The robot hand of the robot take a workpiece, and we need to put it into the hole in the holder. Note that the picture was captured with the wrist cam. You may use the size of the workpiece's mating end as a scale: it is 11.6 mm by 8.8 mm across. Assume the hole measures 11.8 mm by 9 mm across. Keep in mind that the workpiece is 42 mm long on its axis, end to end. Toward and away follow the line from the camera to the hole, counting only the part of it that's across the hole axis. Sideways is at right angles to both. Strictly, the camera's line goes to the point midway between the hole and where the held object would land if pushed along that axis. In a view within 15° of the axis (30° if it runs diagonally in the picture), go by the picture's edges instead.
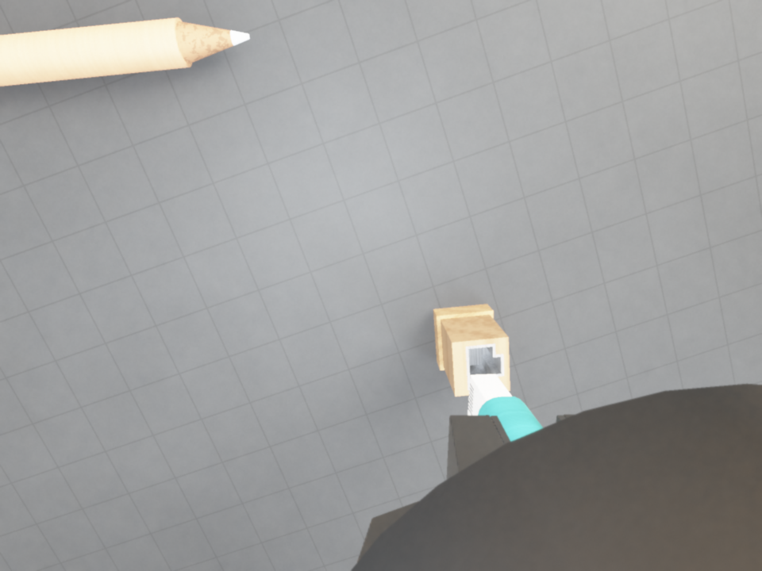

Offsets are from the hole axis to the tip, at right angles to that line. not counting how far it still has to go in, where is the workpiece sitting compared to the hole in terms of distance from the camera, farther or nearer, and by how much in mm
farther, 1 mm

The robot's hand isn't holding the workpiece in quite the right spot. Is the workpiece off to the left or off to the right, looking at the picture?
It's off to the left.

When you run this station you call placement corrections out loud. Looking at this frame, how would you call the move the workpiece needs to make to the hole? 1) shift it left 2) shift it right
2

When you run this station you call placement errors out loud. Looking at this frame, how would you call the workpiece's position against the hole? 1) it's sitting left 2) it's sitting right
1

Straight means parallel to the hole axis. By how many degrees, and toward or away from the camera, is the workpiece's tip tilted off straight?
3.1 degrees, toward the camera.

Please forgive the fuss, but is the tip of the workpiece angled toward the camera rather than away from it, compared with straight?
Yes

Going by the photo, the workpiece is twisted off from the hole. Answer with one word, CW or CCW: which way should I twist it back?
CCW

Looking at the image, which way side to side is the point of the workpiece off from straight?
Left

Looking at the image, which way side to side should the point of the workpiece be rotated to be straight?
Right
